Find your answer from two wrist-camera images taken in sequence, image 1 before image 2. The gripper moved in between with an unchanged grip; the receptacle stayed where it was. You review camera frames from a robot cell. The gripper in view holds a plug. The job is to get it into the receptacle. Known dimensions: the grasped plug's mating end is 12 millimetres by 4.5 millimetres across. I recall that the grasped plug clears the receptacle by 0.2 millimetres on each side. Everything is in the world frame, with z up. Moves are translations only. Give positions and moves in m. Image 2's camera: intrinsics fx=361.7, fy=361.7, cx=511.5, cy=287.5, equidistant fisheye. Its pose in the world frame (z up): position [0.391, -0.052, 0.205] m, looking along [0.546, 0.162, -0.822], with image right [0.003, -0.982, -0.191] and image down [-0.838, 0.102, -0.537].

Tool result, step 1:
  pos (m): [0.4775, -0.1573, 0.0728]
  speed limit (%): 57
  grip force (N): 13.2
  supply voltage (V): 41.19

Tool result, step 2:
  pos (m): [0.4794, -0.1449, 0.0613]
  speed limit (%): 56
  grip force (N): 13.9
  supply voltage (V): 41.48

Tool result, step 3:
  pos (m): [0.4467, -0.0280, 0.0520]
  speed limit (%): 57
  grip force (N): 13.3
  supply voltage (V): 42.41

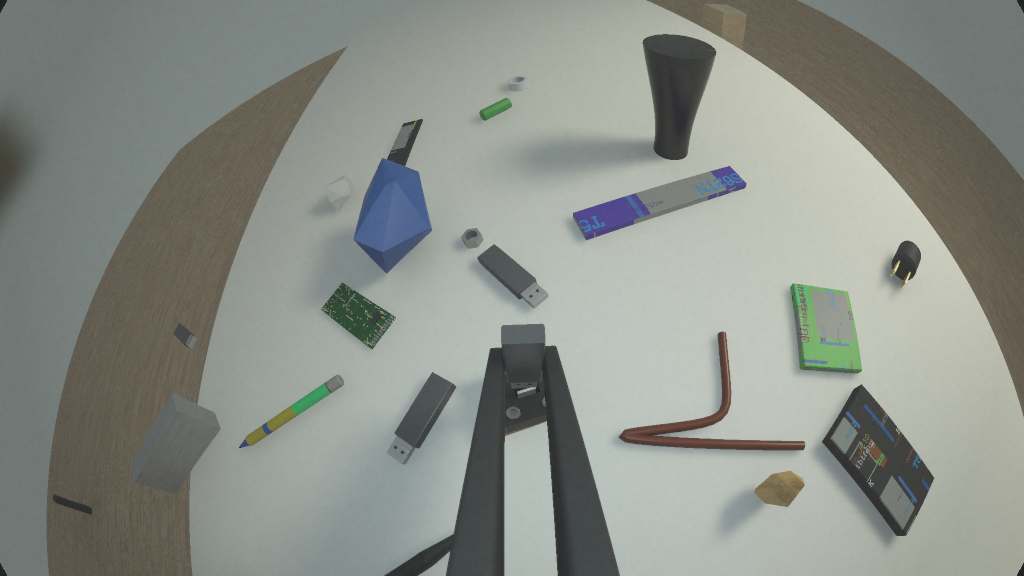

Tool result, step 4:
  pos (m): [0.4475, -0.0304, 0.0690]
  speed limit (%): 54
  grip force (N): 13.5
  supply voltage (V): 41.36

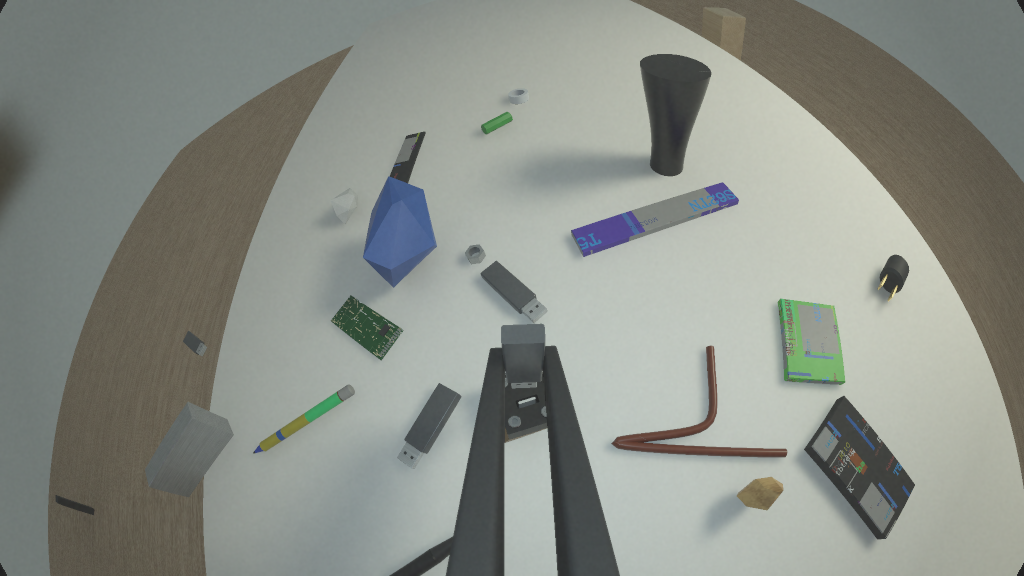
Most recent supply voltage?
41.36 V
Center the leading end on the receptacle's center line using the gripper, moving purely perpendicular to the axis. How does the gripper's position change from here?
[-0.0009, -0.0014, -0.0002]
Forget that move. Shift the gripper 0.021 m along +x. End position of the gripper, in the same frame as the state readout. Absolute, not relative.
[0.4685, -0.0304, 0.0690]
